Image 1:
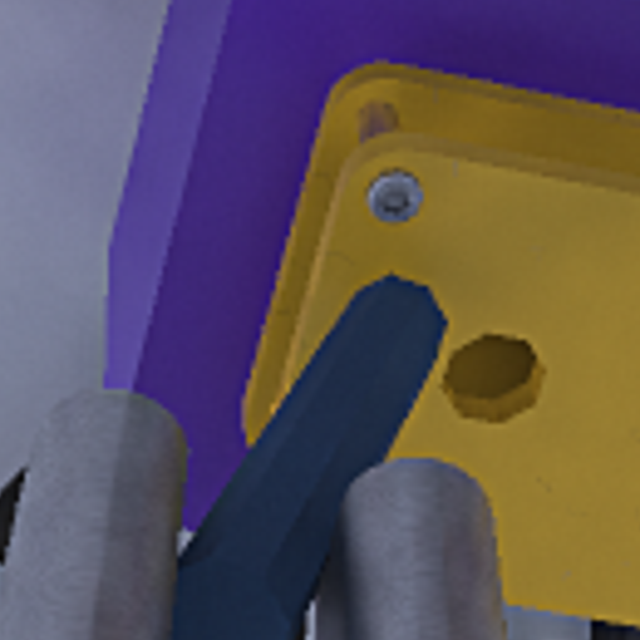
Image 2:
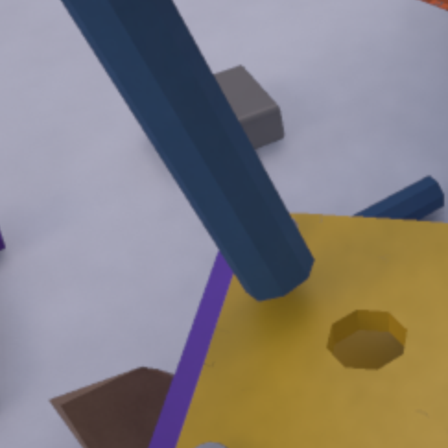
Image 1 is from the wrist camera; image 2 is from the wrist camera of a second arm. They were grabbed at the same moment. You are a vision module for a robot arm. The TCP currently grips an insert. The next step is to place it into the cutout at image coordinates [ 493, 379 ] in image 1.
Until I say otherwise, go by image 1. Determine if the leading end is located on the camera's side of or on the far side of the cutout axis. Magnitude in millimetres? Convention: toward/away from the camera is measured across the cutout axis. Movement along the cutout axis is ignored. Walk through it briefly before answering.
Image 1: leading end at [397, 323], cutout at [493, 379]
Image 2: leading end at [280, 275], cutout at [367, 338]
Let g be the gap along the axis, d the offset away from image 1's camera, and s the offset to the right in image 1
s ≈ -9.1 mm
In image 1 it looks -8.3 mm out along the axis: 0.56 g + 0.83 d + 0.03 s = -8.3
In image 2 it looks 10.5 mm out along the axis: 0.66 g - 0.73 d + 0.19 s = 10.5
Solving: g = 4.5 mm, d = -12.7 mm
Answer: camera's side, 12.7 mm
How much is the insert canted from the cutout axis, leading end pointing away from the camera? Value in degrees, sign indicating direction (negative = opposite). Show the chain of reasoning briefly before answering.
Leading end at [397, 323]
50 mm back along its center line: [282, 519]
If it were straight, that would be at [460, 628]
The difference has a component of 120.5 px towards the camera
At about 9.44 px/mm, that's 120.5 / 9.44 = 12.8 mm
Its rear end leans asin(12.8 / 50) = 15° that way, so its leading end points away from the camera
Answer: +15
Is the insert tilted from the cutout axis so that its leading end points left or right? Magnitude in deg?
right, 15°
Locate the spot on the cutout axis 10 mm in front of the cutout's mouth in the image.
[507, 430]
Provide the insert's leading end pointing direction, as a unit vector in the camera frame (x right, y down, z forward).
[0.27, -0.13, 0.95]
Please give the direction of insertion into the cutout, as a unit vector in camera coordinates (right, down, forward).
[-0.04, -0.33, 0.94]
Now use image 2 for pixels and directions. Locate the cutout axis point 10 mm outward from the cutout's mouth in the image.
[362, 291]
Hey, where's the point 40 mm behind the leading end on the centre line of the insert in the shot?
[127, 17]
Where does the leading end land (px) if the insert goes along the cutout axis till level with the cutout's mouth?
[284, 296]
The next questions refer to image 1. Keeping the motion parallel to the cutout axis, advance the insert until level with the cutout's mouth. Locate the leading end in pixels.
[392, 303]
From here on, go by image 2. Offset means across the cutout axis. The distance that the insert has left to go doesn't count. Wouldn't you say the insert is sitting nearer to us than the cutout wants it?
No
